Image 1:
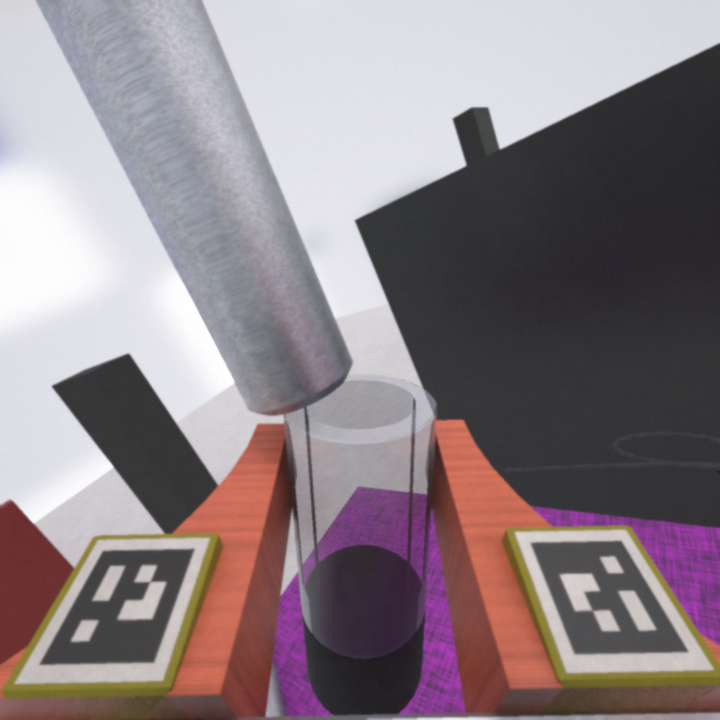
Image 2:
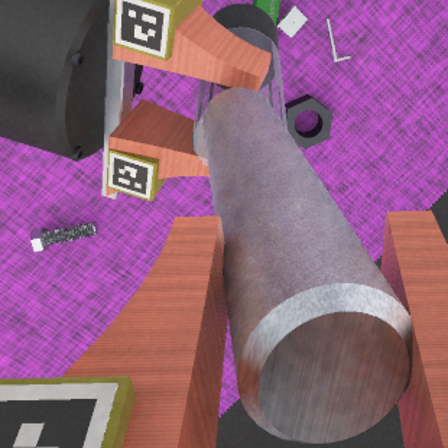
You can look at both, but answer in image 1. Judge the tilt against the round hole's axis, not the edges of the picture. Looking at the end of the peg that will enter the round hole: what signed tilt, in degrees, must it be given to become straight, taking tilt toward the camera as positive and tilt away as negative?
-4.8°

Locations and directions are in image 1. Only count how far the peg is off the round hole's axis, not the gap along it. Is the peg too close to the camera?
Yes.

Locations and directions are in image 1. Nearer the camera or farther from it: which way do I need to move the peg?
Farther from it.

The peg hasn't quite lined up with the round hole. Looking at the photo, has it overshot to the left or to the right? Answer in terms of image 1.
It has overshot to the left.

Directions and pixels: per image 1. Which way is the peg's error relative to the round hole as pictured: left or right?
Left

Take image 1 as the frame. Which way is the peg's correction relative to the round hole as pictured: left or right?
Right

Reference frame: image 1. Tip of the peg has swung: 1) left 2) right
2

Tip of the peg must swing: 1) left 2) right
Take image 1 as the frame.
1
